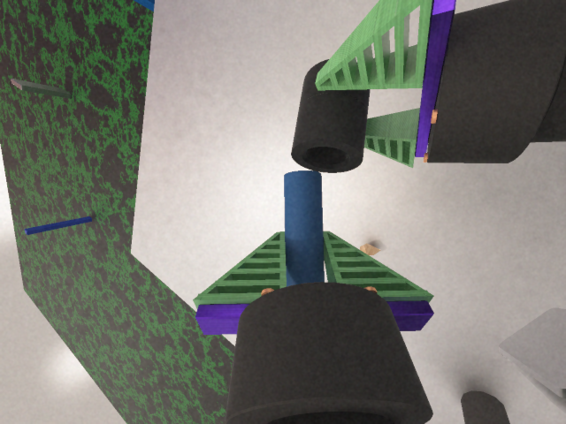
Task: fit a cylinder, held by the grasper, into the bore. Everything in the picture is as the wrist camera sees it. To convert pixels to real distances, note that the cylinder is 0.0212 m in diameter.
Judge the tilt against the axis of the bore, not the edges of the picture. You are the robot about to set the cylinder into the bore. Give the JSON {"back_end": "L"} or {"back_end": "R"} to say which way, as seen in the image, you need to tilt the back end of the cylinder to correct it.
{"back_end": "L"}

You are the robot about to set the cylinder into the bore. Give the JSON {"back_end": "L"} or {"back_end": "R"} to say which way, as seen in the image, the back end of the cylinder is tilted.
{"back_end": "R"}

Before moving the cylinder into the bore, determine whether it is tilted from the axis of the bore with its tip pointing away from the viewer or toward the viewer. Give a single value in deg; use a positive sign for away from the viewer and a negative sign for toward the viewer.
-8.1

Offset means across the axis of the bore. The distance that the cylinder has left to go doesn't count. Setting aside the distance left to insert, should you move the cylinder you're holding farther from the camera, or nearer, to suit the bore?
Nearer

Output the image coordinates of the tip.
(302, 175)

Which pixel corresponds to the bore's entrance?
(325, 158)

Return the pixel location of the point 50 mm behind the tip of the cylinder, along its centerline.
(304, 265)

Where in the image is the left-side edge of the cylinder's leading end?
(283, 176)

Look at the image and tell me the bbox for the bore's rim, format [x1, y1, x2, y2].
[305, 148, 346, 167]

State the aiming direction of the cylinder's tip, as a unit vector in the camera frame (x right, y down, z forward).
[-0.01, -1.00, 0.08]

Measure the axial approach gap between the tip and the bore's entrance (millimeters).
8.9 mm

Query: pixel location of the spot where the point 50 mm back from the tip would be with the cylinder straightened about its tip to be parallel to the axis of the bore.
(288, 265)
